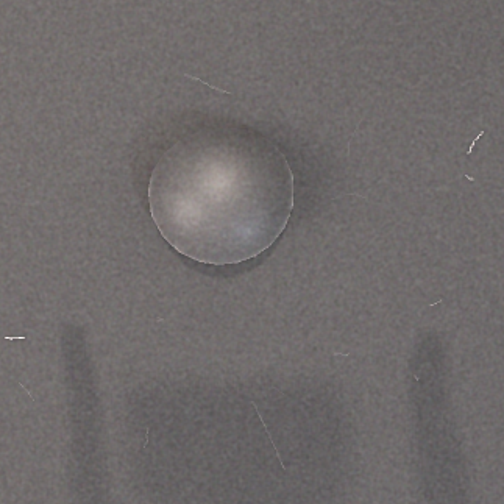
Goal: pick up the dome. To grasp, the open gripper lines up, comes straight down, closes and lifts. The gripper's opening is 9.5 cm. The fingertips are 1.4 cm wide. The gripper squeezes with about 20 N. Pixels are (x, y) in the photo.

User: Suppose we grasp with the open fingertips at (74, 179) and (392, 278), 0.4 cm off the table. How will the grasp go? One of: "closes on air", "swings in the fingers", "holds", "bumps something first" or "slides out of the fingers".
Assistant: holds
